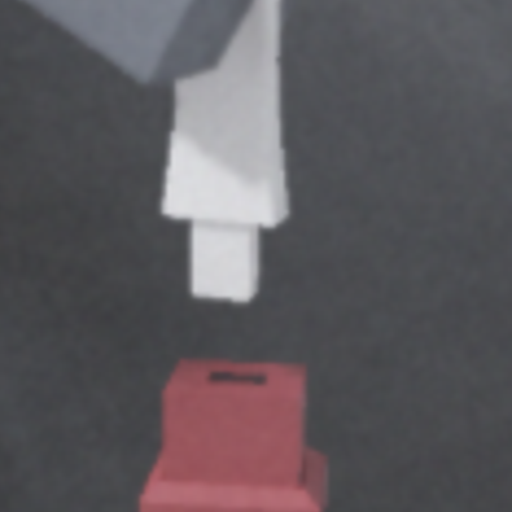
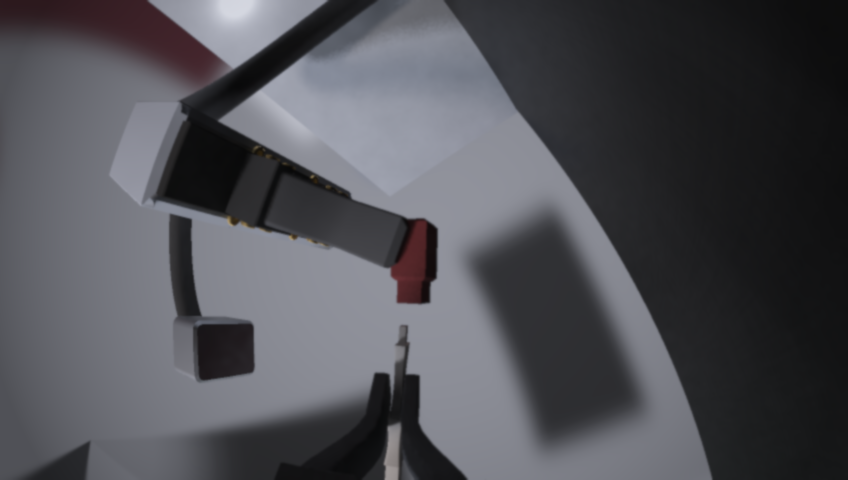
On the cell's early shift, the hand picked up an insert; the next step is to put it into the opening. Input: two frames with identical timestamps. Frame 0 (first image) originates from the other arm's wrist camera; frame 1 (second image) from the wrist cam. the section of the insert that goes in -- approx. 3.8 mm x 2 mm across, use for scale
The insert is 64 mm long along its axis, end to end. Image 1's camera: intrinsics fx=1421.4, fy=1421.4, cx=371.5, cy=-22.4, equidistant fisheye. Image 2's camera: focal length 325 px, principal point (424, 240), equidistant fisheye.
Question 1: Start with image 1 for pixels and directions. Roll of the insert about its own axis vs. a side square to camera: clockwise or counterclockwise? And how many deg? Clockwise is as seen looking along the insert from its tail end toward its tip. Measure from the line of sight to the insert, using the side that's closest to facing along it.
Hard to tell from this view: probably between 29° clockwise and 7° counterclockwise. A closer look or another angle would help.

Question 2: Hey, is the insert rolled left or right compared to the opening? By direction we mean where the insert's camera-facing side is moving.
left

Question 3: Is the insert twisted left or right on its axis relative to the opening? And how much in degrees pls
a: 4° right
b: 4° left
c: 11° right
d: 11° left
d

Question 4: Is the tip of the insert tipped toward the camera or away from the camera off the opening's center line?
away

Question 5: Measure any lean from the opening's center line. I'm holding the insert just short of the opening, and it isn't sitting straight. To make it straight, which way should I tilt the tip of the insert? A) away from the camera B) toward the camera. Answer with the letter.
B

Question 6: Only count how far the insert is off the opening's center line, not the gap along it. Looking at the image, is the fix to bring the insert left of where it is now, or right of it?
The fix is to bring it right.

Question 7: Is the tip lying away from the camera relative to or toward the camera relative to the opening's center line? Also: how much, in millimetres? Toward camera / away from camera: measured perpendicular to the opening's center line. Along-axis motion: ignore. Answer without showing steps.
toward, 2.6 mm

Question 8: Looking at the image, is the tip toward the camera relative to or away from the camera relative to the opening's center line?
toward

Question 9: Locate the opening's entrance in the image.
(237, 378)

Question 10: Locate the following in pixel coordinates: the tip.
(225, 293)

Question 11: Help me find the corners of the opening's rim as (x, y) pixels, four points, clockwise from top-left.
(210, 371), (267, 374), (265, 384), (206, 381)

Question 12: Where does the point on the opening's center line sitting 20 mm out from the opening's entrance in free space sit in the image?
(241, 88)

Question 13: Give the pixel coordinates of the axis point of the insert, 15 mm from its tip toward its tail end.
(227, 67)

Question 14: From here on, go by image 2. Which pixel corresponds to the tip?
(403, 325)

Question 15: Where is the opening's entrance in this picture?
(413, 303)

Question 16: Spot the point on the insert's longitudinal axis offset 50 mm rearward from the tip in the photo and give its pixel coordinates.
(394, 470)

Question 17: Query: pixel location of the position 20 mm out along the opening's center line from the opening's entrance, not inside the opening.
(412, 369)

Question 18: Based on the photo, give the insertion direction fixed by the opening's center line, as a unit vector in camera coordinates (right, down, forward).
[0.03, -0.99, 0.15]

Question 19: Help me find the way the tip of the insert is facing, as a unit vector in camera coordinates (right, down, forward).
[0.08, -0.99, 0.13]

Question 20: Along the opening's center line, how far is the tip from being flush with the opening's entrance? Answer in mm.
6.7 mm

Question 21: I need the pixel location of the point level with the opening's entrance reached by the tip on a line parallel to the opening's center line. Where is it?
(404, 302)

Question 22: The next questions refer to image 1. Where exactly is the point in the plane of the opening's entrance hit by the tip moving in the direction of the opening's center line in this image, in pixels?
(224, 390)

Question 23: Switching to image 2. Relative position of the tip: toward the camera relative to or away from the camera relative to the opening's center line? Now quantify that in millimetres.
away, 0.4 mm
